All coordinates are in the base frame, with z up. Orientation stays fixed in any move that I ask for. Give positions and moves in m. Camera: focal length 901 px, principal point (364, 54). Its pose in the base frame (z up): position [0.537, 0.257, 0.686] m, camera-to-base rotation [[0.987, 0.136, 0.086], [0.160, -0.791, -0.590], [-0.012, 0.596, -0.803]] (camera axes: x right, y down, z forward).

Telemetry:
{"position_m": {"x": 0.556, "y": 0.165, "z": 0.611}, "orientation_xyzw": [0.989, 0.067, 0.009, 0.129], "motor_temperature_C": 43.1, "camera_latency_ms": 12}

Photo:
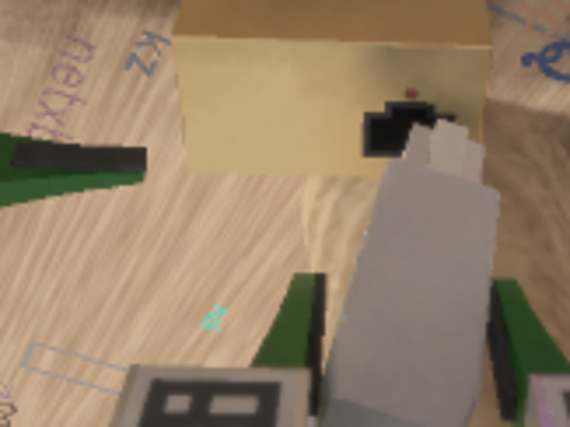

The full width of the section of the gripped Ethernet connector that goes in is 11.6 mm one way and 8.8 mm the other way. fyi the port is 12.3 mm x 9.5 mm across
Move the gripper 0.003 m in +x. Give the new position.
{"x": 0.559, "y": 0.165, "z": 0.611}

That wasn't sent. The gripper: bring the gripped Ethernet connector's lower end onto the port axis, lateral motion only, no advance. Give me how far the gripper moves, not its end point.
{"x": -0.006, "y": -0.001, "z": 0.000}
